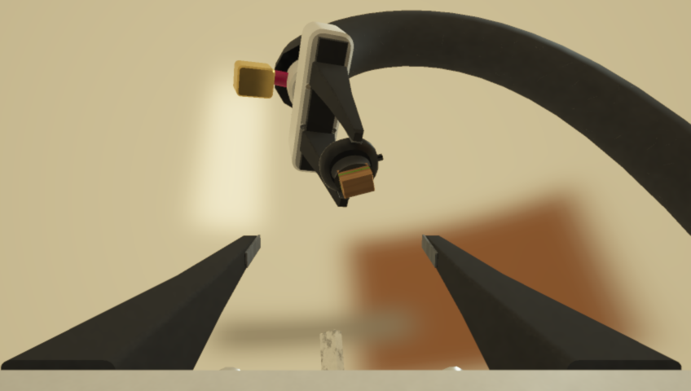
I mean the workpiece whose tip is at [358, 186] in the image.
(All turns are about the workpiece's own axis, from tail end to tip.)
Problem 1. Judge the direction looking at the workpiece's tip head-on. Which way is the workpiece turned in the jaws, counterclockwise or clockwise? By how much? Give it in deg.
Counterclockwise, 22°
